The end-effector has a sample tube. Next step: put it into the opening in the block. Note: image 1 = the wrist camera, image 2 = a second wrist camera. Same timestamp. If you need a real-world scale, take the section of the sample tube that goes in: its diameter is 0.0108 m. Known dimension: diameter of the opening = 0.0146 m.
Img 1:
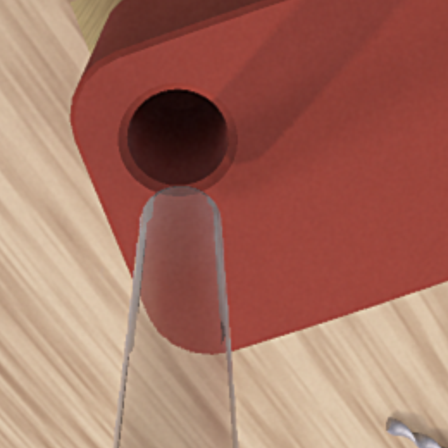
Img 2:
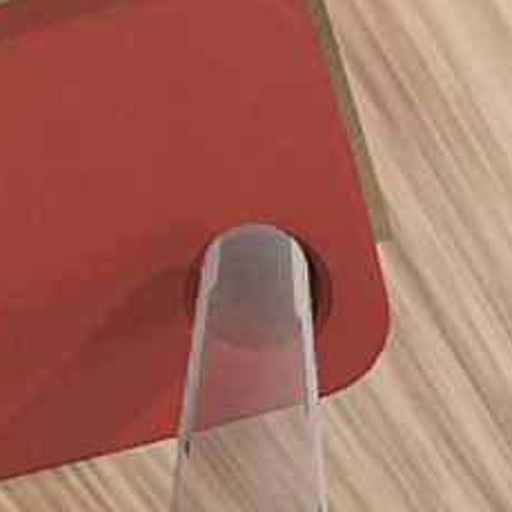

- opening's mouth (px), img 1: (177, 140)
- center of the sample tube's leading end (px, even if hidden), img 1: (180, 220)
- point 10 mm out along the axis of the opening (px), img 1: (176, 164)
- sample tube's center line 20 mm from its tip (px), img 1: (179, 289)
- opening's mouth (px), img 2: (257, 297)
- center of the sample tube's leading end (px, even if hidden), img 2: (254, 270)
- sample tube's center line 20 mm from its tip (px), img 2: (252, 354)
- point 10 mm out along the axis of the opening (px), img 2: (257, 333)
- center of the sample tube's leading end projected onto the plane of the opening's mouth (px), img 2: (255, 233)
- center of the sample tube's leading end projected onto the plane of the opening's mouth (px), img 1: (181, 190)

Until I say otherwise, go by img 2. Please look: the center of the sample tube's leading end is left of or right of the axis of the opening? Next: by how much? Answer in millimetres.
0.4 mm left

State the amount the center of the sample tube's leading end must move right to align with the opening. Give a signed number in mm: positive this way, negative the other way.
0.4

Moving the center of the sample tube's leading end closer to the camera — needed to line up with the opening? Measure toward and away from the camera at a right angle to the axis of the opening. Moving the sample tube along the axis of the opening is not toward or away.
no
